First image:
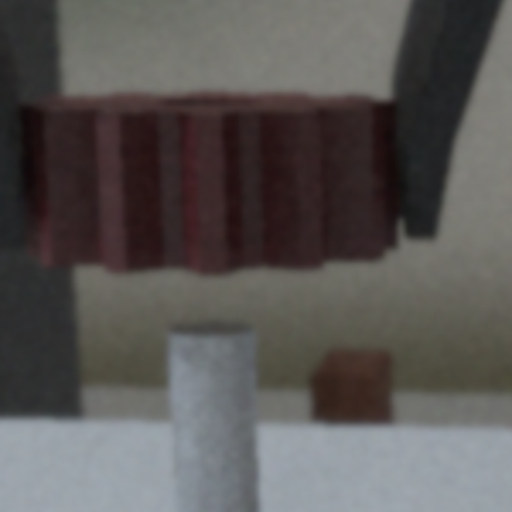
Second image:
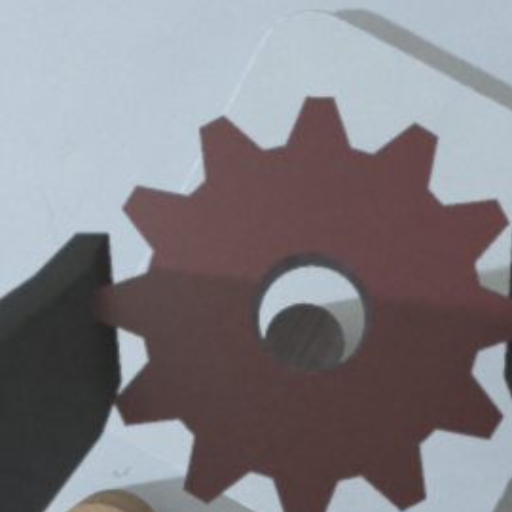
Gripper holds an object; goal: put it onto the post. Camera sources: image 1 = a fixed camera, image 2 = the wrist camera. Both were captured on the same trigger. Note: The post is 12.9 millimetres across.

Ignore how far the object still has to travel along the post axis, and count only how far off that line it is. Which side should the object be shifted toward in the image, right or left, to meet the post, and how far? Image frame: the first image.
Left, 1 mm
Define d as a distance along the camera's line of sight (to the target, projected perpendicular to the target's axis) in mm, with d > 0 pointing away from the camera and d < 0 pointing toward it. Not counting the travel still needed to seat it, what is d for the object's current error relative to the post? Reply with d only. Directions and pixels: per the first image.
4
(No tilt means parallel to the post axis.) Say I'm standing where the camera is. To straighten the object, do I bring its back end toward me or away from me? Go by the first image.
Toward
